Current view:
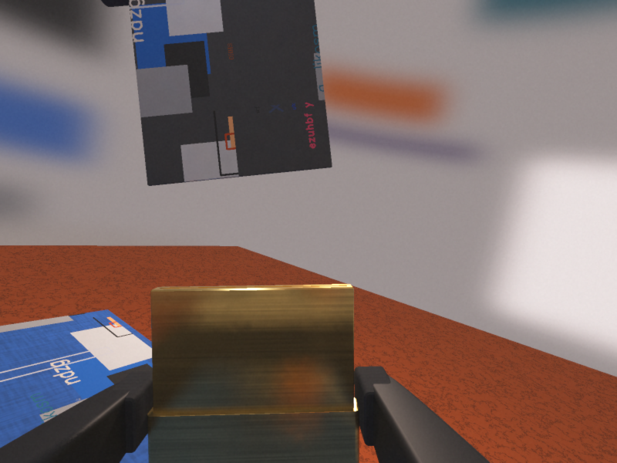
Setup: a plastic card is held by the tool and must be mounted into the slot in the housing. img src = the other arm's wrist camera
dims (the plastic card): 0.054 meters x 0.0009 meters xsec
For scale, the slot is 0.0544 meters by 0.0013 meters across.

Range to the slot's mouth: 9.7 cm
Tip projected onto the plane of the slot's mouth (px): (242, 286)
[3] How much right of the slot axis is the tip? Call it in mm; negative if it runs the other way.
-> -3.4
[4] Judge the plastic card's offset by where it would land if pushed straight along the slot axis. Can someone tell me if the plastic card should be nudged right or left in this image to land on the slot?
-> It should be nudged right.
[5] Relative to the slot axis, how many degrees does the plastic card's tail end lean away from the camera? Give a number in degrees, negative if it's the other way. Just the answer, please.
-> 3
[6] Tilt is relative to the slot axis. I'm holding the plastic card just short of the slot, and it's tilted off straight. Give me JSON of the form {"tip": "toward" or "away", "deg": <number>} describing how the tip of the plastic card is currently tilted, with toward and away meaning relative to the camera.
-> {"tip": "toward", "deg": 3}
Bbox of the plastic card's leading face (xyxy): [152, 167, 327, 185]
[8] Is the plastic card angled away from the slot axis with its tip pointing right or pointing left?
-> Right
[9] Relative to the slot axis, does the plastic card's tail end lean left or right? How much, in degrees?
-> Left, 5°
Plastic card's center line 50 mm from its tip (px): (223, 8)
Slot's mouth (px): (254, 286)
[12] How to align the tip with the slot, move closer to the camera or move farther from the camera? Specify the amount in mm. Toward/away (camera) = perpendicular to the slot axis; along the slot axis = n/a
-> Closer, 2.1 mm
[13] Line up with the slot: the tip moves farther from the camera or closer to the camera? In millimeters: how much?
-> Closer, 2.1 mm
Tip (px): (241, 176)
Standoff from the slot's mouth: 32.3 mm
